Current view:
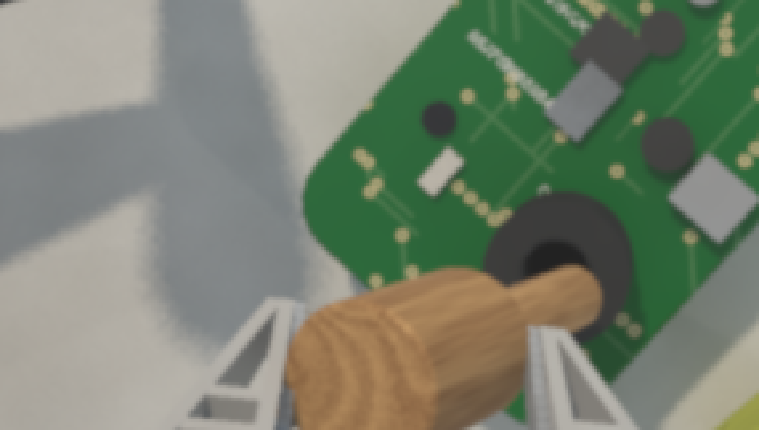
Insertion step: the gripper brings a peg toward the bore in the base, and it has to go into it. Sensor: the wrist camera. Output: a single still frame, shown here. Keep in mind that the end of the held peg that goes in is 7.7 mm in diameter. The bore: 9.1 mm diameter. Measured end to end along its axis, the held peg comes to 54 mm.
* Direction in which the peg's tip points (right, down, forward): [0.42, -0.04, 0.91]
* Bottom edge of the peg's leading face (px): (572, 327)
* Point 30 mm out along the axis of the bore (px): (533, 316)
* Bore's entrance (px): (555, 274)
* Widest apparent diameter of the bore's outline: 67 px
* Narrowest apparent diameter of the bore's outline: 66 px
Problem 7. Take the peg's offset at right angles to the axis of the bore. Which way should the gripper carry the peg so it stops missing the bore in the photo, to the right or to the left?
It should carry it to the left.
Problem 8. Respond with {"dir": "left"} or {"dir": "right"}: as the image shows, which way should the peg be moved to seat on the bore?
{"dir": "left"}
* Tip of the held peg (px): (572, 297)
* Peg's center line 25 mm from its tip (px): (489, 332)
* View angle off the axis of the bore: 10°
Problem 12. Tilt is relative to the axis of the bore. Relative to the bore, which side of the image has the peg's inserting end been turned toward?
Right
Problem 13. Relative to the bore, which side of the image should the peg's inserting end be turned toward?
Left
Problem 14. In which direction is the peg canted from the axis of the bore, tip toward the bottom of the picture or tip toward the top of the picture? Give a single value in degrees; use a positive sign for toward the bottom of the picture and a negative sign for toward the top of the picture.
0
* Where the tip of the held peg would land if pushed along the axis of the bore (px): (580, 278)
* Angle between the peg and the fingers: 36°
